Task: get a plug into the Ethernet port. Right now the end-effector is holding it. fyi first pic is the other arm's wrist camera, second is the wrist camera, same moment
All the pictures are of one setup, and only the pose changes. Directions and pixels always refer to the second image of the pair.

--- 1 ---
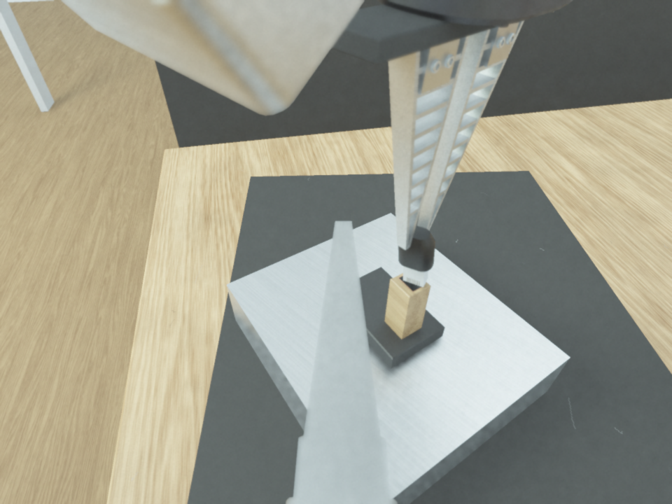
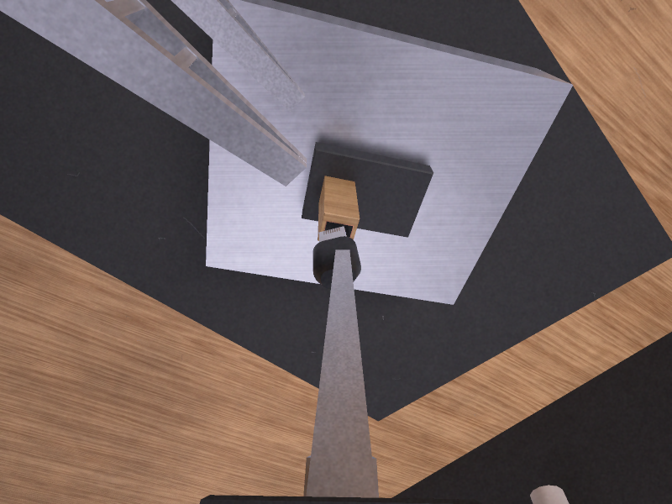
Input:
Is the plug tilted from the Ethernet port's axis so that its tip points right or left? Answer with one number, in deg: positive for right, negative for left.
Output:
-2.4
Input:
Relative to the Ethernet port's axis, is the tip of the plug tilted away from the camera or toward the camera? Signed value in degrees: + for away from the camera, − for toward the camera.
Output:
8.2
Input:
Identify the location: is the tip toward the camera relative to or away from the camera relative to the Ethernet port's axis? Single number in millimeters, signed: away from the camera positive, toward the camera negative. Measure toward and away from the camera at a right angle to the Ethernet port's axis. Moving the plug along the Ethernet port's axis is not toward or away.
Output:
0
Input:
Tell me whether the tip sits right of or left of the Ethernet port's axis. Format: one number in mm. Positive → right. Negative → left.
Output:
-2
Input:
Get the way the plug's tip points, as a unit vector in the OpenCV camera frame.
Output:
[-0.06, -0.46, 0.88]

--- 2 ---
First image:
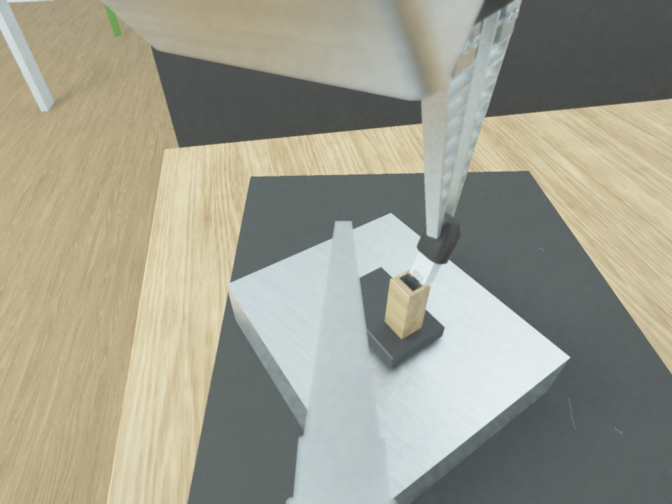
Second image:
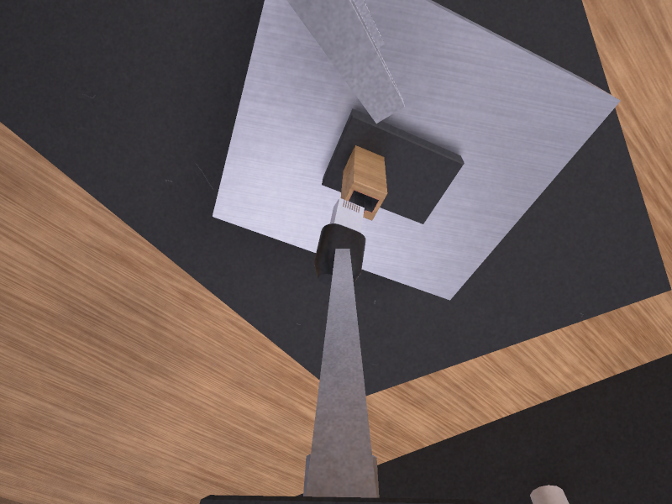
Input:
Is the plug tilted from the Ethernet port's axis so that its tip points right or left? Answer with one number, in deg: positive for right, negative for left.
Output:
6.2
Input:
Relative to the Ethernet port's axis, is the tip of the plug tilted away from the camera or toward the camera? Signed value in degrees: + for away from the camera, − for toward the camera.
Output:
-18.4
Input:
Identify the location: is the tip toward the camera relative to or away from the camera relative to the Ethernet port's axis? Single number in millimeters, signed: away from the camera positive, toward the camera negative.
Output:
-3
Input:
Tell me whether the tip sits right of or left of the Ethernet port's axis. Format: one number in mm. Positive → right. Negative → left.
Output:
-6
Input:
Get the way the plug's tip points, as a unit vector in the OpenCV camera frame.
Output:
[0.16, -0.82, 0.54]

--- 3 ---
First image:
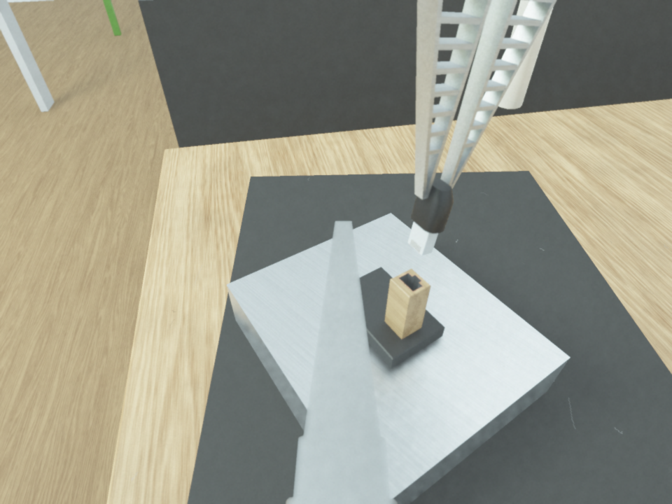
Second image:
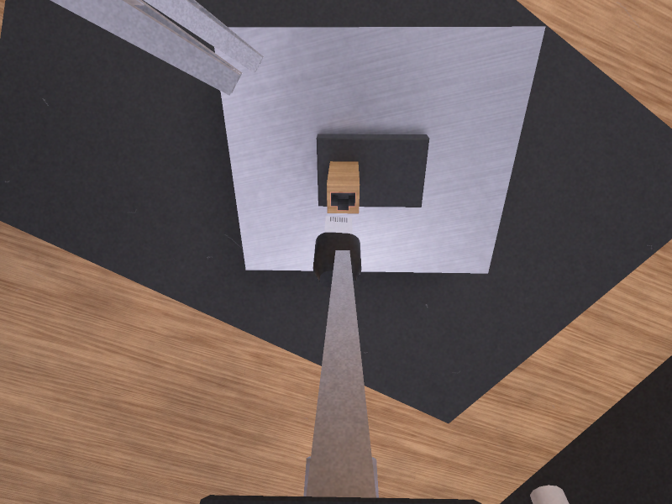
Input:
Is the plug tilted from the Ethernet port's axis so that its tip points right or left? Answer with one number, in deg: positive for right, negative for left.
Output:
-1.1
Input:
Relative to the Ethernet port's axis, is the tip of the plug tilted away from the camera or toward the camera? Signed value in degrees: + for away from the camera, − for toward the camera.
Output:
-8.9
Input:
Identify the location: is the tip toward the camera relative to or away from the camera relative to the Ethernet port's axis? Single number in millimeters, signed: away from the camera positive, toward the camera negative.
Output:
0
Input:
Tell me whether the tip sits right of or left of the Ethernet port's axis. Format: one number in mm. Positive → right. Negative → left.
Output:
-2
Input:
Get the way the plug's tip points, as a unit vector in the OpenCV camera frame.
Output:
[0.02, -0.63, 0.78]

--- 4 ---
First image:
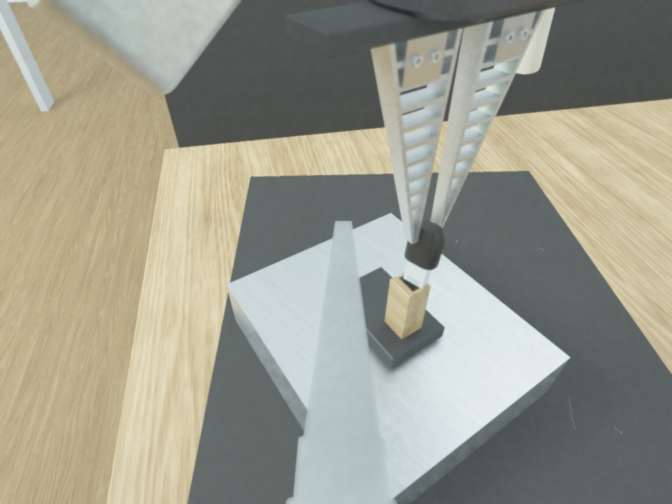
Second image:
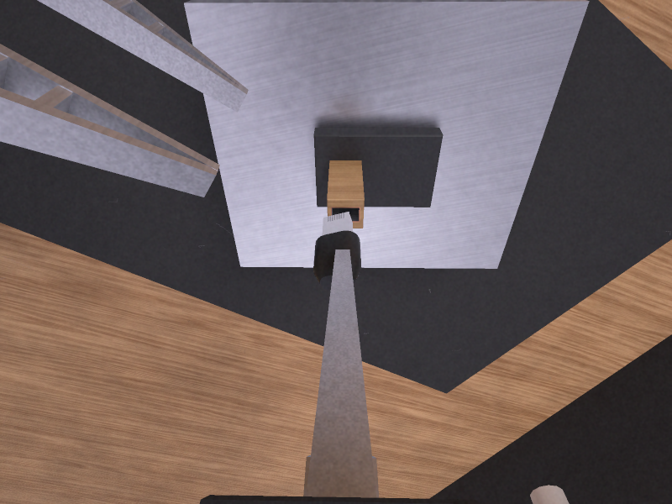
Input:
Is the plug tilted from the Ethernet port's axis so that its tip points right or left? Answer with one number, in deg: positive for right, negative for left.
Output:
-0.2
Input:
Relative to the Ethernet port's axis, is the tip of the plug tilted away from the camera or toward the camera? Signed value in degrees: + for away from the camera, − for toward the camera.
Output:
-4.3
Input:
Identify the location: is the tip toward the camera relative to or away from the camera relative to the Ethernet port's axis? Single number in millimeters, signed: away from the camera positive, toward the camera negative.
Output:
0
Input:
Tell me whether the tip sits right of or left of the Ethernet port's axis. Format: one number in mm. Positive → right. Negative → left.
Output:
-3
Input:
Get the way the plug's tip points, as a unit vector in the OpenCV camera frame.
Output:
[0.01, -0.69, 0.73]

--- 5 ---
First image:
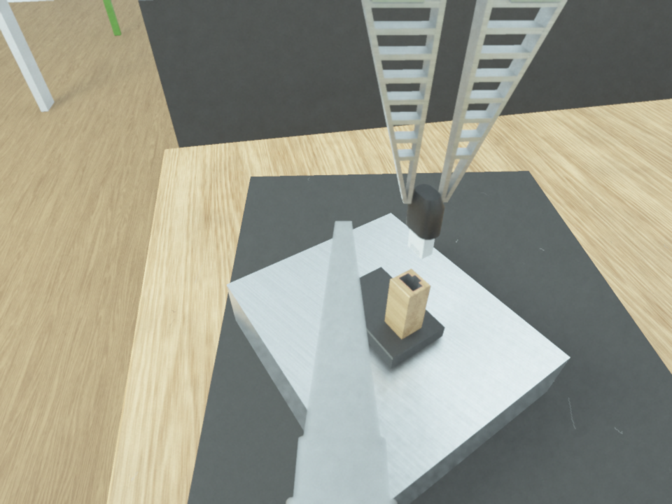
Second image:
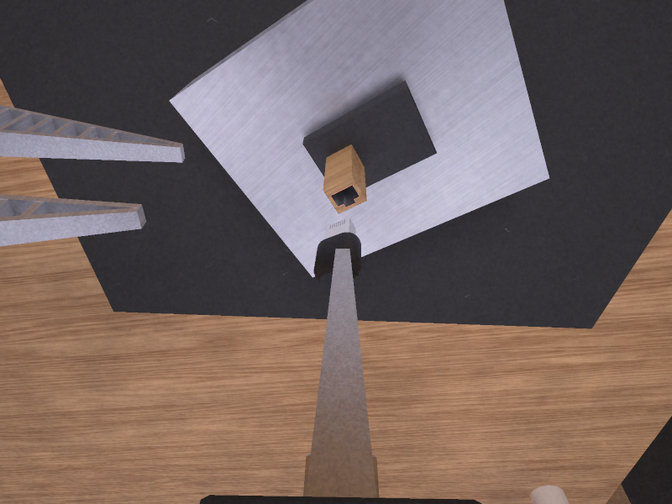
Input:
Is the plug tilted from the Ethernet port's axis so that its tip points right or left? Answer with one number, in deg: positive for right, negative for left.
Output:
1.8
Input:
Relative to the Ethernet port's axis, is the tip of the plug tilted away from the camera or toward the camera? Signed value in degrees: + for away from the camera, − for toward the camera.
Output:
2.8
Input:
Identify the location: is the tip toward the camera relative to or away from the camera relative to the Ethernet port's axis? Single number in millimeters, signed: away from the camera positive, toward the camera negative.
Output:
1
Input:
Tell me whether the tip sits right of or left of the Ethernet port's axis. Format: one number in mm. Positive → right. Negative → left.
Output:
-2
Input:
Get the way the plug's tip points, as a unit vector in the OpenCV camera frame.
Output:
[0.06, -0.58, 0.81]
